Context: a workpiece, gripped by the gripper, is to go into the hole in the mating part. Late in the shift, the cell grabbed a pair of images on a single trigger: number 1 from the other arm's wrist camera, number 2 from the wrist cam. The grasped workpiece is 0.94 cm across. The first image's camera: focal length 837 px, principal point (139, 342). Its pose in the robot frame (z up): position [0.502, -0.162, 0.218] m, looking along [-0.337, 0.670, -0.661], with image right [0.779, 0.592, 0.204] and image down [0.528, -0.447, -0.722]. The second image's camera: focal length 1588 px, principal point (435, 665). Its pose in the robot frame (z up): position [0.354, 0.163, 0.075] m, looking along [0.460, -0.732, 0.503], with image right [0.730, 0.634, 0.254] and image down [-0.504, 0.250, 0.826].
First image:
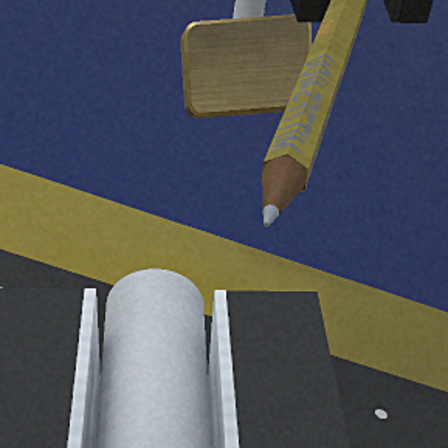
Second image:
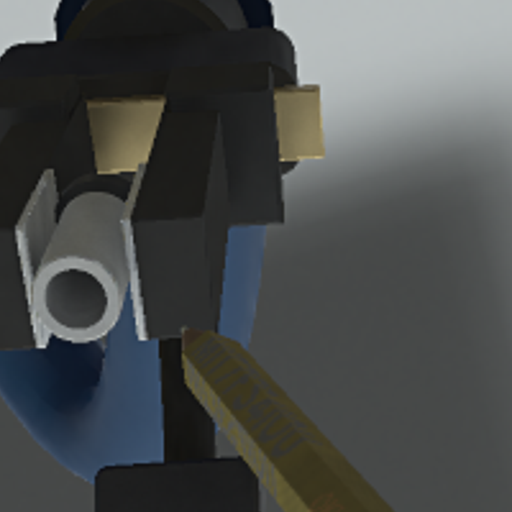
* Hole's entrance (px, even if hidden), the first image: (154, 305)
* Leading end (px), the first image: (266, 224)
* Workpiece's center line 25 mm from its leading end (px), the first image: (292, 153)
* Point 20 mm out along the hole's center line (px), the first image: (155, 227)
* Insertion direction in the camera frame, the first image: [-0.02, 0.68, -0.73]
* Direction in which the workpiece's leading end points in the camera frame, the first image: [-0.31, 0.64, -0.70]
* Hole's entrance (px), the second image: (75, 299)
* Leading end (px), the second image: (184, 329)
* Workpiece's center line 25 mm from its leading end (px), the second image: (228, 381)
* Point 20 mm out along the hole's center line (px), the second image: (61, 340)
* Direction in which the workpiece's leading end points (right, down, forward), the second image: [-0.37, -0.46, 0.81]
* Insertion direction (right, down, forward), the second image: [-0.08, -0.51, 0.86]
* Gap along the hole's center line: 23.1 mm
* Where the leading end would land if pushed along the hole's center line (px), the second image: (191, 282)
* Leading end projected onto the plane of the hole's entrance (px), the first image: (280, 314)
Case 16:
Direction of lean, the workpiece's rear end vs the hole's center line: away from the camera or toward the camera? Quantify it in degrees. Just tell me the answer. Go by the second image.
Toward, 7°
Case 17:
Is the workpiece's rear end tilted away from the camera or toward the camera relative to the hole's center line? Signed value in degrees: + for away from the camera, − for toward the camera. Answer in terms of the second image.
-7
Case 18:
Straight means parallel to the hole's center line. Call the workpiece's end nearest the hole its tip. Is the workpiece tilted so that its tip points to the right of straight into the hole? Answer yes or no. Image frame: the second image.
no
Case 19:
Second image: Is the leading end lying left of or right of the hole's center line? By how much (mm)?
Right, 16.9 mm
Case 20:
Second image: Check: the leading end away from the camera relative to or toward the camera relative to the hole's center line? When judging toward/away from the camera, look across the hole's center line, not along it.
Toward
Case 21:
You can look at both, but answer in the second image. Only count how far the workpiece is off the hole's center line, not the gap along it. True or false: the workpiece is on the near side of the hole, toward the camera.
True
